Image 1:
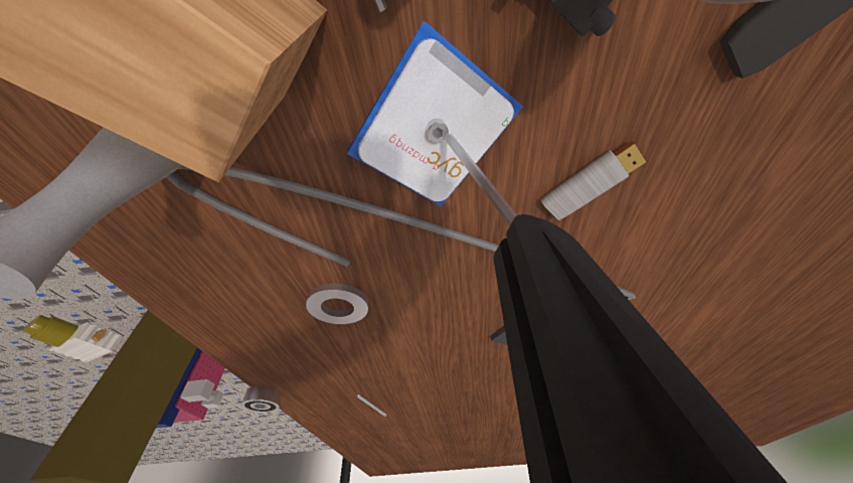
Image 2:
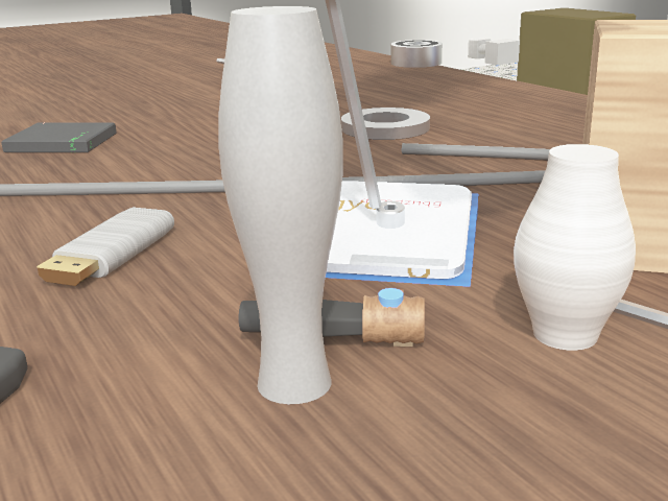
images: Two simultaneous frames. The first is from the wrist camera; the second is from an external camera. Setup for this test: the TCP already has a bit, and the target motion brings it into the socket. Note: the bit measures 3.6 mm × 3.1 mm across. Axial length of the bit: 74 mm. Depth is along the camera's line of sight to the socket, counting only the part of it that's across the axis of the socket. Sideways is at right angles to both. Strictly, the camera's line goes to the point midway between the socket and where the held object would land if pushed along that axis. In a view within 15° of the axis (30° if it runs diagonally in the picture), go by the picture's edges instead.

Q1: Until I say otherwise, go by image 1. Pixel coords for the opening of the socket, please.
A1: (438, 133)
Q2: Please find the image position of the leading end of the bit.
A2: (448, 136)
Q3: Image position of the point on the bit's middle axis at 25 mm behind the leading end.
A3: (470, 165)
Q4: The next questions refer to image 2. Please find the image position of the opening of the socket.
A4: (390, 206)
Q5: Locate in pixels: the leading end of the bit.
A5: (376, 206)
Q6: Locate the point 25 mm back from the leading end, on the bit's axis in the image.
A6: (359, 129)
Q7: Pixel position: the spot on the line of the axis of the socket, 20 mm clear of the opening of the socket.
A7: (389, 144)
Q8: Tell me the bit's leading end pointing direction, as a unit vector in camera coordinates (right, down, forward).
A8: [0.21, 0.84, 0.49]
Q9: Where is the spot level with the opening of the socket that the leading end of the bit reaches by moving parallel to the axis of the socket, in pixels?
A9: (376, 207)
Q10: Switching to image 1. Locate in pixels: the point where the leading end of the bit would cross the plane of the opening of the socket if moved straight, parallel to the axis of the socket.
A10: (447, 136)
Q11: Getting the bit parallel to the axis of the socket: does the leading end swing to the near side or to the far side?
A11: far side
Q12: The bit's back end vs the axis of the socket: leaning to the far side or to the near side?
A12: far side
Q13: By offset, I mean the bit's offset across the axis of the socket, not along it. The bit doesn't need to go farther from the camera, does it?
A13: No, it doesn't.
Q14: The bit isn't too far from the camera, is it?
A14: Yes, it is.
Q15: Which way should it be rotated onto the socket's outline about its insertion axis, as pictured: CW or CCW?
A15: CW
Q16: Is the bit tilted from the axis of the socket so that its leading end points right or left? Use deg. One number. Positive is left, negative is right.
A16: 7
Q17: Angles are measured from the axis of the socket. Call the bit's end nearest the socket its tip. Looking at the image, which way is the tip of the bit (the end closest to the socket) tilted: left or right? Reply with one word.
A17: left
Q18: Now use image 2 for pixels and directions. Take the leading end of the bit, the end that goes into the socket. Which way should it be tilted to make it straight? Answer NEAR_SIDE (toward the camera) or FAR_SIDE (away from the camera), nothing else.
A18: NEAR_SIDE
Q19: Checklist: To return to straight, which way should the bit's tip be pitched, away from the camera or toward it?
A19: The tip should be pitched 2° toward the camera.
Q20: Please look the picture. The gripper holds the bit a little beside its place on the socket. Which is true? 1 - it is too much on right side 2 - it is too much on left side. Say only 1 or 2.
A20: 2
